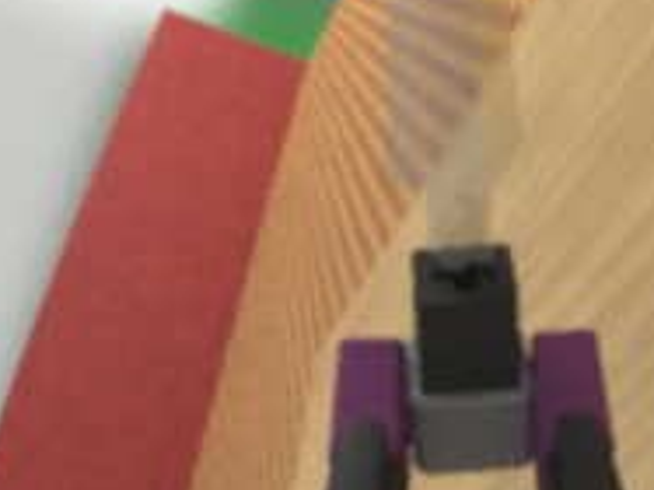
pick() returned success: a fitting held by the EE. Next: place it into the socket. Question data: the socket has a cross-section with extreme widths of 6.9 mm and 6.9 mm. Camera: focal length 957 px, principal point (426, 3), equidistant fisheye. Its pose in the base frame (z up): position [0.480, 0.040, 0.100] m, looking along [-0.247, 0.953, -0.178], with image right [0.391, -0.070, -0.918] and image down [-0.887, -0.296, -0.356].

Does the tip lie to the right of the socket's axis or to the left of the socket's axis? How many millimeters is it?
0.0 mm
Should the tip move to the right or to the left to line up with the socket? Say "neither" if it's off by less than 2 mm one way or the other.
neither
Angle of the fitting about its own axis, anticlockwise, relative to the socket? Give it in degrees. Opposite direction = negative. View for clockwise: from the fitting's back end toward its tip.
-21
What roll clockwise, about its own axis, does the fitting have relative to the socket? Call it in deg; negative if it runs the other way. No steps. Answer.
+21
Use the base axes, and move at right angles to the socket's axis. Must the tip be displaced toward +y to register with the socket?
No
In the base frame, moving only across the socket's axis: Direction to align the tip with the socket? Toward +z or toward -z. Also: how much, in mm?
0.0 mm
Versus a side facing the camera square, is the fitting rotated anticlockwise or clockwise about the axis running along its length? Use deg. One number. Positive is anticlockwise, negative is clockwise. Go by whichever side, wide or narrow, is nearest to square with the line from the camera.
-19
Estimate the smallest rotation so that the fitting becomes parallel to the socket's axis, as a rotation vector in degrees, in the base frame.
[0, 0, 0]
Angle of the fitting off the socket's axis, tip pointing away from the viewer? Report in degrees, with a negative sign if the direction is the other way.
0
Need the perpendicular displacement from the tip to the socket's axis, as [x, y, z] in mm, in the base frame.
[0.0, -1.3, 0.0]
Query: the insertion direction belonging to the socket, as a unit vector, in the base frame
[-0.89, 0.00, -0.45]
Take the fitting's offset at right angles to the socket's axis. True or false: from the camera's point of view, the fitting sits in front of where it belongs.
False
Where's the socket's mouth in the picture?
(463, 273)
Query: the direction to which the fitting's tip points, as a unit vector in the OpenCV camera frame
[0.06, 0.95, 0.30]
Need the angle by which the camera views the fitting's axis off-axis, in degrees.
57°
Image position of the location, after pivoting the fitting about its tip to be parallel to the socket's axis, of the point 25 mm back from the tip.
(450, 36)
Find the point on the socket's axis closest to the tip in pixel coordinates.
(462, 261)
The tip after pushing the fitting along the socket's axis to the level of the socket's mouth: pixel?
(462, 266)
